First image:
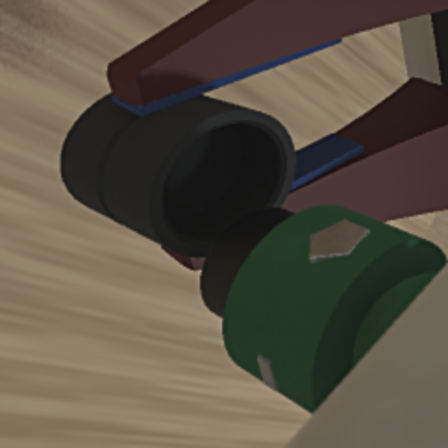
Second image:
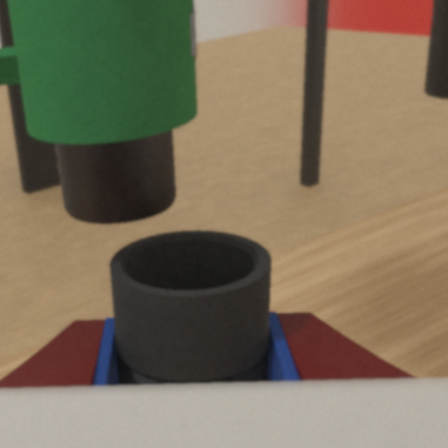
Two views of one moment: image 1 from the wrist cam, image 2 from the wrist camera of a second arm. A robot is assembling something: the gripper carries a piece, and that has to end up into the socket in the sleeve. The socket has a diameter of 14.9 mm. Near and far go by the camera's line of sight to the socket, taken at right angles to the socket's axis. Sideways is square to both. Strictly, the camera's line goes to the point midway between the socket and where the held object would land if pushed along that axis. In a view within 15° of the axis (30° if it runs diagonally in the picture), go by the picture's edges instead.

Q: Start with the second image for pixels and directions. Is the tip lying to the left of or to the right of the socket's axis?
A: left
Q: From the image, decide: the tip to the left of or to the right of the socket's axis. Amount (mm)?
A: left, 8 mm
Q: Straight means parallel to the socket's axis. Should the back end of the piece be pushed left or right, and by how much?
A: Right, 2°
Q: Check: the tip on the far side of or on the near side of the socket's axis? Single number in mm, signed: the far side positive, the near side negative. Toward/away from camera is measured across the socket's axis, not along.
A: 3
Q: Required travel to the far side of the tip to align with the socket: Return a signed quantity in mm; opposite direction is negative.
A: -3
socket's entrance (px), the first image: (229, 182)
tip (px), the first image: (252, 259)
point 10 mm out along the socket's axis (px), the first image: (277, 201)
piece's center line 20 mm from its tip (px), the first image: (364, 316)
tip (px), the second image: (120, 204)
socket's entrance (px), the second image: (189, 260)
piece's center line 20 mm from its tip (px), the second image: (102, 19)
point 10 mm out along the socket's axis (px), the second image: (187, 176)
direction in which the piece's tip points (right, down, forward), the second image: [0.11, 0.86, 0.49]
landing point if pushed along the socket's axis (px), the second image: (123, 253)
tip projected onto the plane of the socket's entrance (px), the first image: (223, 245)
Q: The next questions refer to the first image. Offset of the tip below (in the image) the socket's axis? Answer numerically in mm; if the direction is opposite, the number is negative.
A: 7
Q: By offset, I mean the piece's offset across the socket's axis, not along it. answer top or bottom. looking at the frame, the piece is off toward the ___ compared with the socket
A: bottom
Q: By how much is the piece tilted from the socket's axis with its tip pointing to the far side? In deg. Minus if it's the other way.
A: -1
